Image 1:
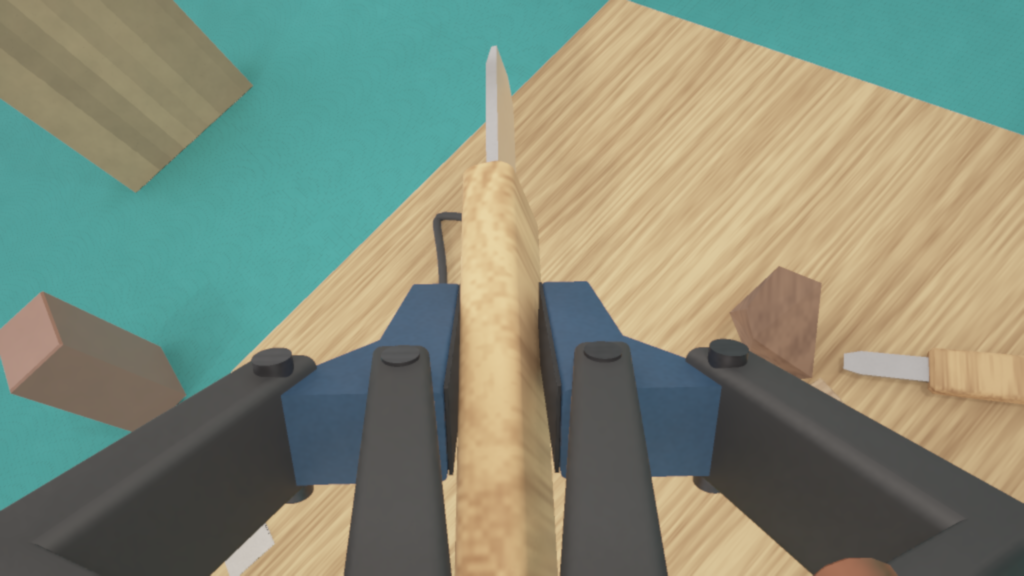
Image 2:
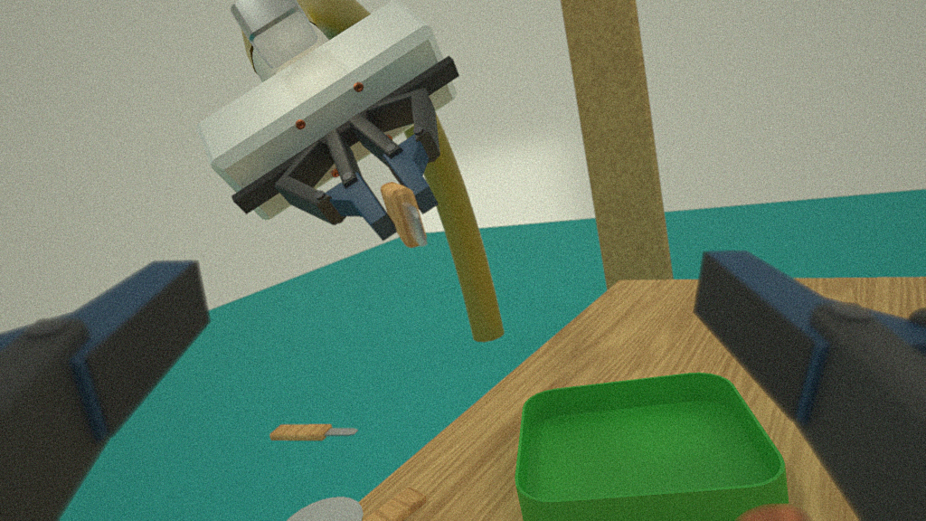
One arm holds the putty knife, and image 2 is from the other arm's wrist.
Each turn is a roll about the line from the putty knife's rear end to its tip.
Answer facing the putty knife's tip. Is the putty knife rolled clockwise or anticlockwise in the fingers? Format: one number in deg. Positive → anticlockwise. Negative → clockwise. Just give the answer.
-16
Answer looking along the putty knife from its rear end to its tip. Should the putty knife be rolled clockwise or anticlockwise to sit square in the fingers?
Clockwise
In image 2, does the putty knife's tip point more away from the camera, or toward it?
Toward
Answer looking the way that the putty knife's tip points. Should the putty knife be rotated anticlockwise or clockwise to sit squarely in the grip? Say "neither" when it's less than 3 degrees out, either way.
Clockwise
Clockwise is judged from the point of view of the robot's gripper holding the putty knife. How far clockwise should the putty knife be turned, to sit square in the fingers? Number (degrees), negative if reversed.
16
